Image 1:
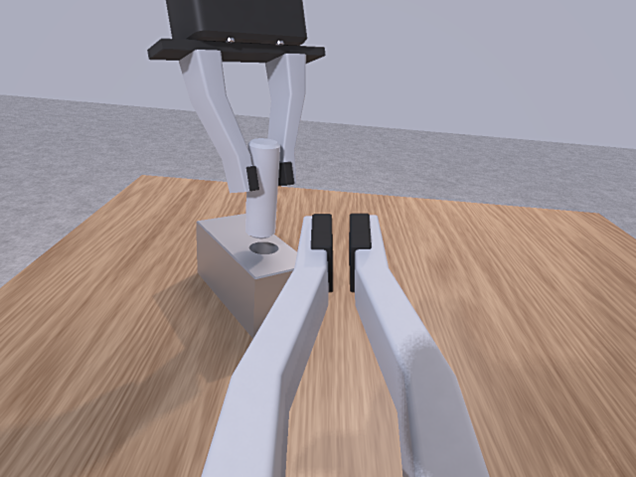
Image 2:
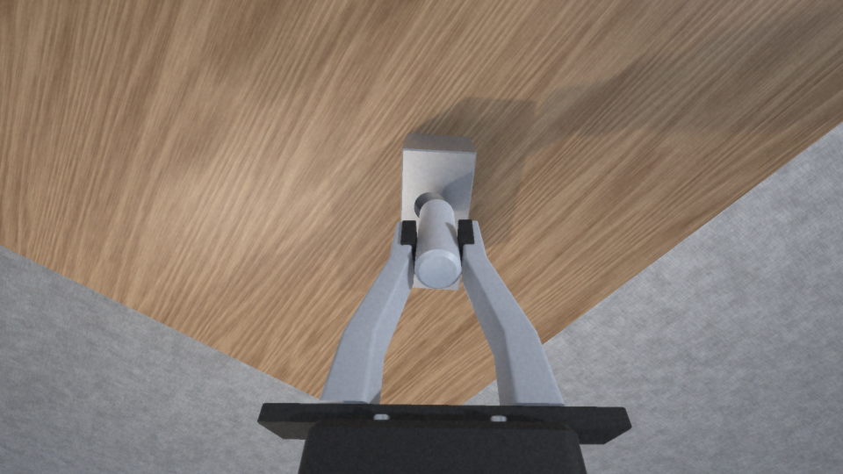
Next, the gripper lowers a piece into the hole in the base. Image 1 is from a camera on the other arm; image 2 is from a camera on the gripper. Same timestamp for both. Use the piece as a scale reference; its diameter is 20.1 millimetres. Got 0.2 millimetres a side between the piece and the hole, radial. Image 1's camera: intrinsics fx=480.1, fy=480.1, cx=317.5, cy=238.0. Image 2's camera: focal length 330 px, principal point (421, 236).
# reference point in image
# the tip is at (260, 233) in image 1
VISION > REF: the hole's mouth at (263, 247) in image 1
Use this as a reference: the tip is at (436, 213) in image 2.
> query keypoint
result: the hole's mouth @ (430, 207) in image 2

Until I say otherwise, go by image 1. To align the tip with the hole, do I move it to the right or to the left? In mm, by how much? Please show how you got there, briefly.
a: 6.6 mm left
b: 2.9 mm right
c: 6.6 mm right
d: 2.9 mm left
Tip at (260, 233), hole at (263, 247)
Gap along the axis ≈ 11.9 mm
Pushed straight in, it lands at (259, 249)
Its miss has a component of 4.2 px to the left
Scale that way ≈ 1.46 px/mm
Offset = 4.2 / 1.46 = 2.9 mm
Answer: b

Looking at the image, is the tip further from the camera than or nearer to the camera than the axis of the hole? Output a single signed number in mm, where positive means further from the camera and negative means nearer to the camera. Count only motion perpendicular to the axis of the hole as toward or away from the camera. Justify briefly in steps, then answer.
Image 1: tip at (260, 233), hole at (263, 247)
Image 2: tip at (436, 213), hole at (430, 207)
Let g be the gap along the axis, d the offset away from image 1's camera, and s the offset to the right in image 1
s ≈ -2.9 mm
In image 1 it looks 9.6 mm out along the axis: 0.9 g + 0.43 d = 9.6
In image 2 it looks 3.8 mm out along the axis: 0.39 g + 0.79 d - 0.47 s = 3.8
Solving: g = 12.0 mm, d = -2.9 mm
Answer: -2.9

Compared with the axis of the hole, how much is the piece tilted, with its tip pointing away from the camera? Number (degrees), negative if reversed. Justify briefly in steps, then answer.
If it were straight, the piece would be seen about 66° from end-on
It's seen about 65° from end-on
Its tail end leans 66 - 65 = 1° nearer to the camera, so its tip points further from the camera
Answer: 1
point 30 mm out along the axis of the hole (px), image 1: (265, 207)
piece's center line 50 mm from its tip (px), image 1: (263, 161)
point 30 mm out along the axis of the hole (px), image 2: (429, 228)
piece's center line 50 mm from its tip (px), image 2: (437, 256)
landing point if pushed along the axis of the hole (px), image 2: (436, 206)

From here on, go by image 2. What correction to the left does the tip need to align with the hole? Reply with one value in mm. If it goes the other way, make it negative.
3.9

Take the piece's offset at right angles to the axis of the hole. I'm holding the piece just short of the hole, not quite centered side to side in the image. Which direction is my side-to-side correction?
Leftward.

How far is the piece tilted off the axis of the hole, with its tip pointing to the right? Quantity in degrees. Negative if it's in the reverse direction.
0
